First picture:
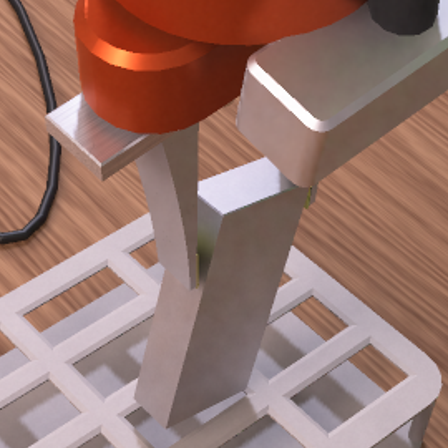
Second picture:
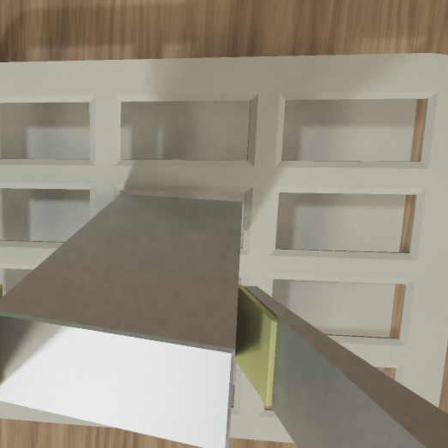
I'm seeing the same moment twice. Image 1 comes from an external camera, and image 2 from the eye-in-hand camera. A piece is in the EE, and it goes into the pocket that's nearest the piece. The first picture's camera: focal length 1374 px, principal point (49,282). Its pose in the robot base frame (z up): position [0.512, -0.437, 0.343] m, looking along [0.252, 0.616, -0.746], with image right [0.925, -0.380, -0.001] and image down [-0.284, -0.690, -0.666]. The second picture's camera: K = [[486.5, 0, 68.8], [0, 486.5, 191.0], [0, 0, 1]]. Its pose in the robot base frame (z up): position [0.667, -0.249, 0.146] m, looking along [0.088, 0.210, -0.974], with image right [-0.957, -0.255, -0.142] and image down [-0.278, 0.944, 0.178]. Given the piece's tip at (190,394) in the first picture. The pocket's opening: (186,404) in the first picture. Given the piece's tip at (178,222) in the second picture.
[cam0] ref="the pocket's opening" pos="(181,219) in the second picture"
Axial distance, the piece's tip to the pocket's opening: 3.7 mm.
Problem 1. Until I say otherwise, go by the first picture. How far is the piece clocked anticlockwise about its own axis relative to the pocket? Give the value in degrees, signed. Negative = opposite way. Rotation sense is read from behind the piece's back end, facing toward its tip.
0
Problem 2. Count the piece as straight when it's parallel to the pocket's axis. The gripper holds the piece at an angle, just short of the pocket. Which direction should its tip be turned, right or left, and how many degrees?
Right, 6 degrees
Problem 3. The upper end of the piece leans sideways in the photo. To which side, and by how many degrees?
Right, 6°
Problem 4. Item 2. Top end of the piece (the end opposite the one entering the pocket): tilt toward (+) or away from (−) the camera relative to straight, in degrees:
-10°
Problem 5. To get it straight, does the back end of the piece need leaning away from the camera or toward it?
Toward the camera
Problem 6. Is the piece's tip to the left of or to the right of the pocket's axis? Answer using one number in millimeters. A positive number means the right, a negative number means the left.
1
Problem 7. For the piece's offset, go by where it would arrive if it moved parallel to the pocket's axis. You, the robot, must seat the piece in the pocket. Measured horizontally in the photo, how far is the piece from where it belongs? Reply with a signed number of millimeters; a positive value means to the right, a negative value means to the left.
+1 mm
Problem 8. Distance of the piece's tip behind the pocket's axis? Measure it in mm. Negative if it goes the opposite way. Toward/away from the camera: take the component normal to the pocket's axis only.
1
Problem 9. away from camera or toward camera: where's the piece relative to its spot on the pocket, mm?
away from camera, 1 mm
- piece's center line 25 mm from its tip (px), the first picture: (207,333)
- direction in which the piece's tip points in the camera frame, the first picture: [-0.14, 0.77, 0.63]
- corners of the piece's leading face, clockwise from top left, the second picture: (121,194), (240,202), (237,251), (121,240)
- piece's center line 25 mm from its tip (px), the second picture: (164,250)
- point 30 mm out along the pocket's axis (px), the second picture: (191,249)
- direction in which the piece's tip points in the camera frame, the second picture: [0.34, -0.21, 0.92]
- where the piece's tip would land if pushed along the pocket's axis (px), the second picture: (177,219)
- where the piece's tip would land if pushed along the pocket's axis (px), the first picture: (189,402)
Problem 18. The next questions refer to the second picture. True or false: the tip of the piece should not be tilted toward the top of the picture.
True
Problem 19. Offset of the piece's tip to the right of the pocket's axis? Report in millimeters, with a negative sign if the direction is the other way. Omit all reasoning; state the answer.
-1
